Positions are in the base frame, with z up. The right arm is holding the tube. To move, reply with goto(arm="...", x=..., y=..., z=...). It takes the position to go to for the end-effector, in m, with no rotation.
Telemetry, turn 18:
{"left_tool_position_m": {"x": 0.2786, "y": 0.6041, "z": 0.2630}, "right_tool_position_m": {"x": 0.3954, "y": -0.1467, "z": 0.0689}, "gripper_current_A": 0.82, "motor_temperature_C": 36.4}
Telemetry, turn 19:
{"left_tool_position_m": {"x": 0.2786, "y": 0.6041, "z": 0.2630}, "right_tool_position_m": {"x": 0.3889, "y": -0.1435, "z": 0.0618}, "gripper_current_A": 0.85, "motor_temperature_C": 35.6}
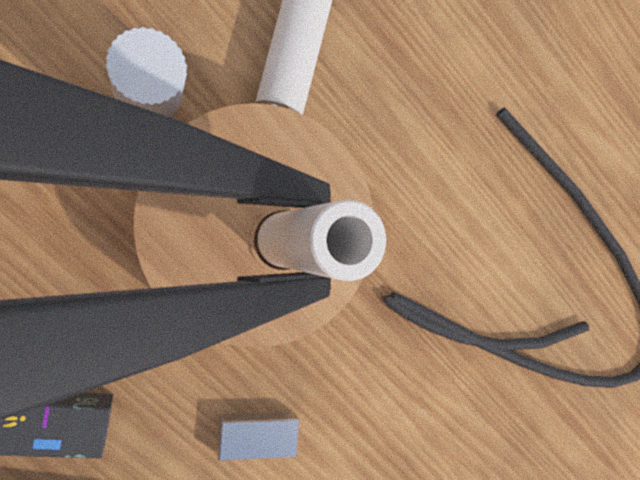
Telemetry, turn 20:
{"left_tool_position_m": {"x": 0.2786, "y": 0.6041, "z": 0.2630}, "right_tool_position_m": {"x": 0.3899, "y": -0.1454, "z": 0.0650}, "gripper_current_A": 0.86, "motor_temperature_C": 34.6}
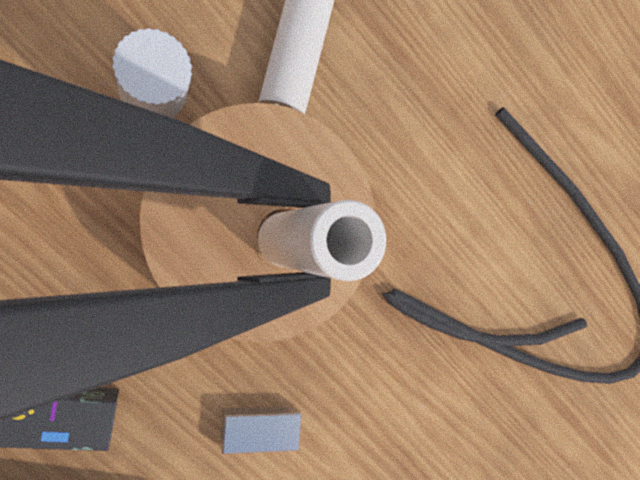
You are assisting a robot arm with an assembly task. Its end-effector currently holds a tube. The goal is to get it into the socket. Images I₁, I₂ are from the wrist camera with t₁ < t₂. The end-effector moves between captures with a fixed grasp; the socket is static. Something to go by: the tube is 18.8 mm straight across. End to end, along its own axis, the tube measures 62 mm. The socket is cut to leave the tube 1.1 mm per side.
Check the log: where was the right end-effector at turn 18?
{"x": 0.3954, "y": -0.1467, "z": 0.0689}
